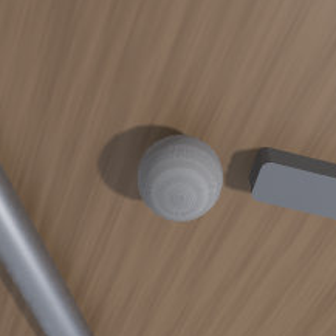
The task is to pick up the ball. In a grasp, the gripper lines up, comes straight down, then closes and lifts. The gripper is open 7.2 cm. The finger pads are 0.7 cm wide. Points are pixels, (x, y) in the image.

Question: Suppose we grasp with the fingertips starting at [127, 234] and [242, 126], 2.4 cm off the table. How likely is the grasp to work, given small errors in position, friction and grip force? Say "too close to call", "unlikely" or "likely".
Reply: too close to call
